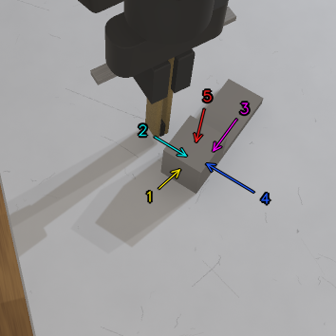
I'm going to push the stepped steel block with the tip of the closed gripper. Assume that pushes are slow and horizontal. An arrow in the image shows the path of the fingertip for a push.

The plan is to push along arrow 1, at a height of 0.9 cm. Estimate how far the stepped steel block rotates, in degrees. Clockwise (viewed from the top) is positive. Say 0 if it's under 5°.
0
